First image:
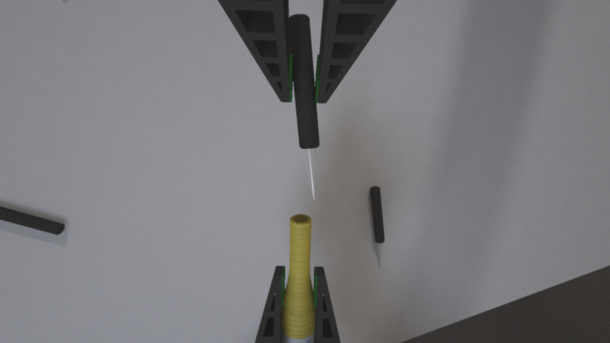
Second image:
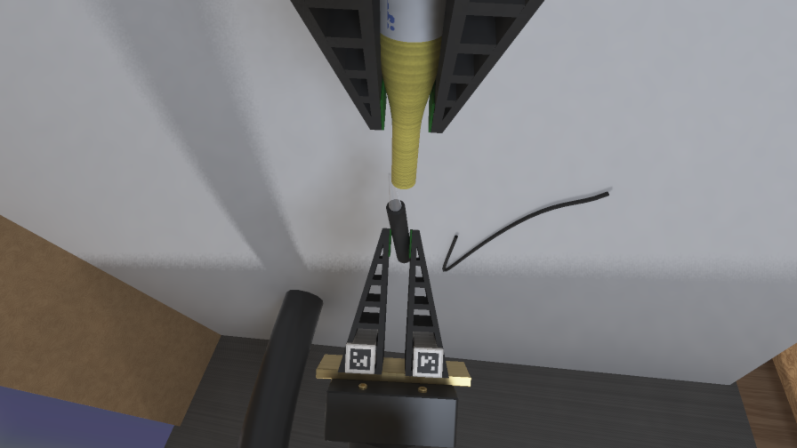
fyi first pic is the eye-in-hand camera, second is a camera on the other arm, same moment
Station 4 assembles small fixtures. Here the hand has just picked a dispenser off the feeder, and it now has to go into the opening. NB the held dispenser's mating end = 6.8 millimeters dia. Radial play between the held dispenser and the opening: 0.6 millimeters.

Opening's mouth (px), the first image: [300, 218]
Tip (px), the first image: [314, 198]
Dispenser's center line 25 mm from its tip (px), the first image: [310, 152]
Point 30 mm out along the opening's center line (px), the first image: [302, 162]
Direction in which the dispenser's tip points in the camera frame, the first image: [0.09, 0.98, 0.19]
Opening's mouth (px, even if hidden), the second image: [403, 181]
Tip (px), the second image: [389, 174]
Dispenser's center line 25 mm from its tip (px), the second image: [394, 203]
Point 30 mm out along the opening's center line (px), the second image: [401, 222]
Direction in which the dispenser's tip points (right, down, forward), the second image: [-0.09, -0.52, -0.85]
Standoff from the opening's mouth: 6.4 mm
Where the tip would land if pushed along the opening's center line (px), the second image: [389, 164]
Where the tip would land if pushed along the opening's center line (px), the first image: [313, 209]

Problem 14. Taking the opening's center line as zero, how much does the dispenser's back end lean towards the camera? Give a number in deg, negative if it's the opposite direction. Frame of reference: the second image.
-7.2

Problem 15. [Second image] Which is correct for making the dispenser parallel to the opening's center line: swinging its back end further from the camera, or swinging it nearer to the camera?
Nearer

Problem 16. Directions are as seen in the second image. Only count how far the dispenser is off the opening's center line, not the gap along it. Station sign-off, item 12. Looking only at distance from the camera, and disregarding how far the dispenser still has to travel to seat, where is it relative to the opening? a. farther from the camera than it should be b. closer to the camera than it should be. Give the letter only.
a

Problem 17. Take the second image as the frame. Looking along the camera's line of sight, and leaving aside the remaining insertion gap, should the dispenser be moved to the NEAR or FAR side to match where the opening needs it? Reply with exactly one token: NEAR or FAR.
NEAR

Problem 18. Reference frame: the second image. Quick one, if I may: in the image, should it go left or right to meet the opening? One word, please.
right

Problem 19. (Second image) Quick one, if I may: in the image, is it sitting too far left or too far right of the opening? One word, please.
left

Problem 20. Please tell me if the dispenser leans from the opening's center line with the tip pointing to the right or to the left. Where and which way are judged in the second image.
Left

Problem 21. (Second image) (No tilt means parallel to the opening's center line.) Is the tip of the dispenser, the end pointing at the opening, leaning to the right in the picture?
No

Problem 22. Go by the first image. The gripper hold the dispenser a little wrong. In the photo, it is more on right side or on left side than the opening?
Right side

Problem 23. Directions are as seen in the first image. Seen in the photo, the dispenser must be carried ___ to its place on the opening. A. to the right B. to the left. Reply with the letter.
B
